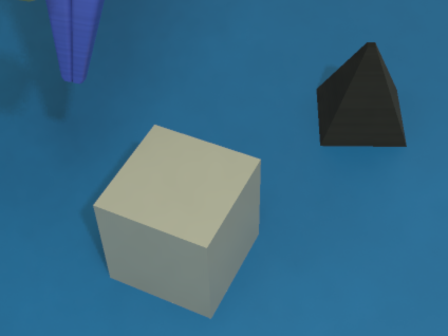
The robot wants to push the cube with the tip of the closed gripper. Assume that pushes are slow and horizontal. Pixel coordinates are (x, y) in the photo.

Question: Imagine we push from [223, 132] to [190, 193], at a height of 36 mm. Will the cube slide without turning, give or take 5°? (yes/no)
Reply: yes
